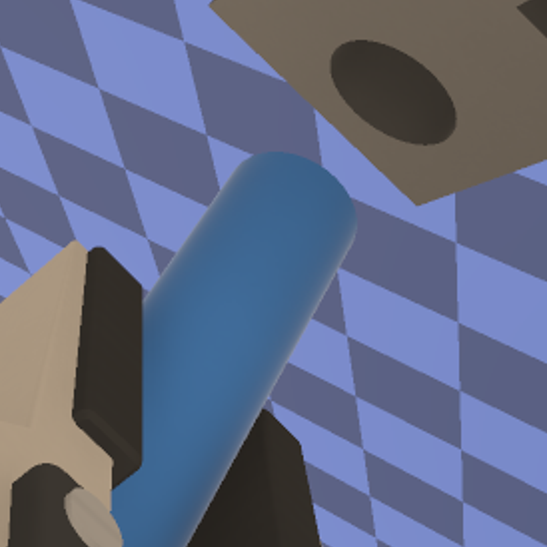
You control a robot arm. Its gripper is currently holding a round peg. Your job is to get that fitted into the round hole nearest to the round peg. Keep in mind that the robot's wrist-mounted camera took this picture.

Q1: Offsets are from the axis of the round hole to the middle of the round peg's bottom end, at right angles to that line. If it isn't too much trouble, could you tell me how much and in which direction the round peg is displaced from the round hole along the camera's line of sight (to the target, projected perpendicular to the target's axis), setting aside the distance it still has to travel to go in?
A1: 1.2 mm away from the camera

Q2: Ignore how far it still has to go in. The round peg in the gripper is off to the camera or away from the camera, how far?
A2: Away from the camera, 1.2 mm.

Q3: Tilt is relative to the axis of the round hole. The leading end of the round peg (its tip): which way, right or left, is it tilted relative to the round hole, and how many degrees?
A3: Left, 3.2°

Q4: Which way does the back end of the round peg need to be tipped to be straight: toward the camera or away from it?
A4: The back end needs to be tipped away from the camera.

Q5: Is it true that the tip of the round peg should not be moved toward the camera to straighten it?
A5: No

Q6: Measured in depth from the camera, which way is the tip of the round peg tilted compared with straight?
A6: Away from the camera

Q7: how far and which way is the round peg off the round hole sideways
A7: 1.4 mm left

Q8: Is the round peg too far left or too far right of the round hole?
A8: left
